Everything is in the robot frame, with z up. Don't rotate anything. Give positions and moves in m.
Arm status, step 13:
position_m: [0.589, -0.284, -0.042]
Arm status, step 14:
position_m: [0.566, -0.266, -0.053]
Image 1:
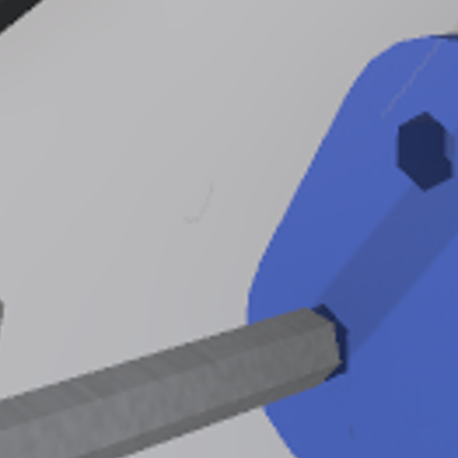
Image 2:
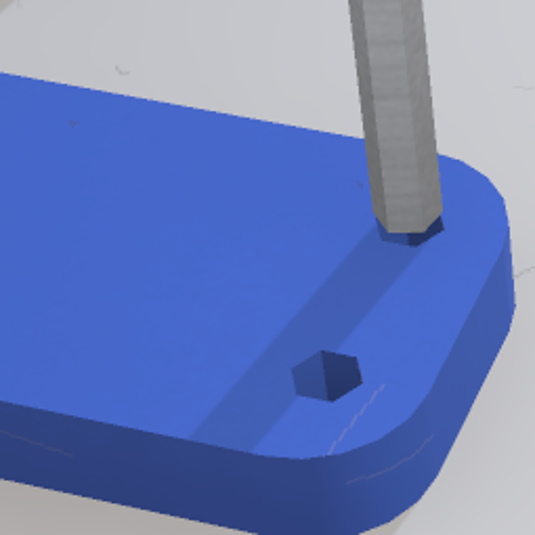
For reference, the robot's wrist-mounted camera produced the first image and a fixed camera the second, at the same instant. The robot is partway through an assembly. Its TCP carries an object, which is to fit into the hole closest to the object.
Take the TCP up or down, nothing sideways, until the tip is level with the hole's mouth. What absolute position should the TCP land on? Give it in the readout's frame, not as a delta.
[0.566, -0.266, -0.054]
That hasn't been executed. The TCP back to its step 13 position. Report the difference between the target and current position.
[0.023, -0.018, 0.011]
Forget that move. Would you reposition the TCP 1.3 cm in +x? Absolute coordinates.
[0.579, -0.266, -0.053]
